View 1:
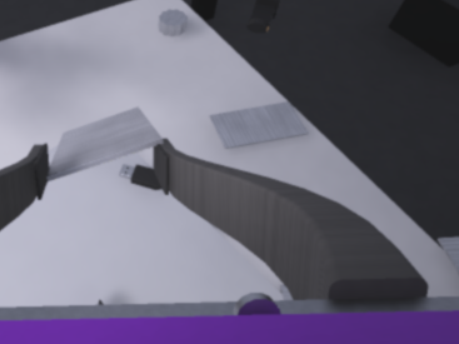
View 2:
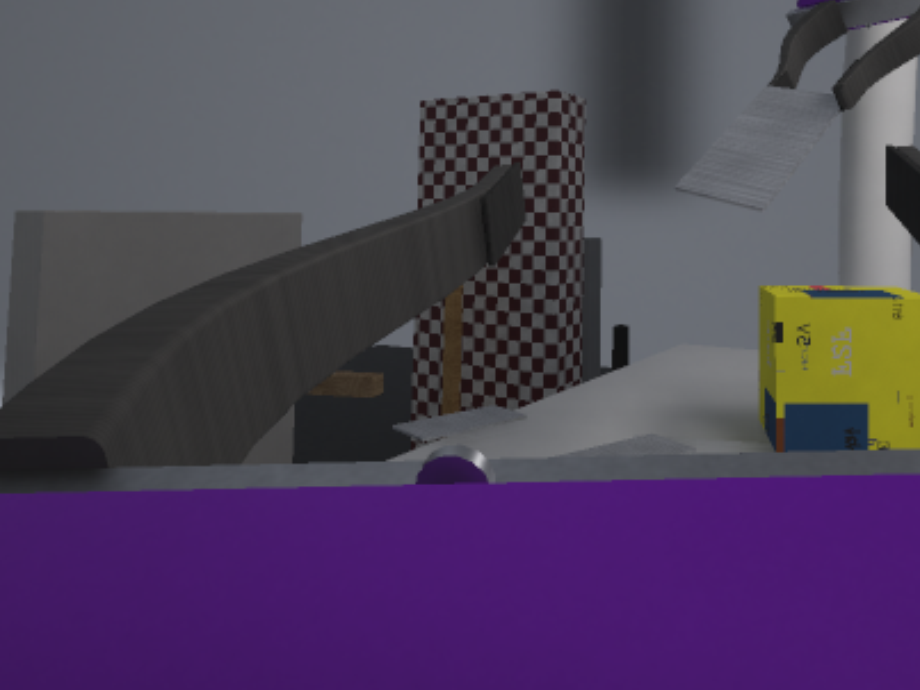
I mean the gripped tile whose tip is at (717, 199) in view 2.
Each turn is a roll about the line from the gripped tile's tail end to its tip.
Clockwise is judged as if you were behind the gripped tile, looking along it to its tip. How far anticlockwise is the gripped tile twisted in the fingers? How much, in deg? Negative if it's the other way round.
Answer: 16.4
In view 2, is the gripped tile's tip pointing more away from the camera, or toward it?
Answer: Toward
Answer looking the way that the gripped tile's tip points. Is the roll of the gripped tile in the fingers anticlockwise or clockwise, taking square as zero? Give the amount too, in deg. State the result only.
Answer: Anticlockwise, 16.4 degrees
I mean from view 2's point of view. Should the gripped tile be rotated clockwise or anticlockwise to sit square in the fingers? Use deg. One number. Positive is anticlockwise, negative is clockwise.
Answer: 16.4
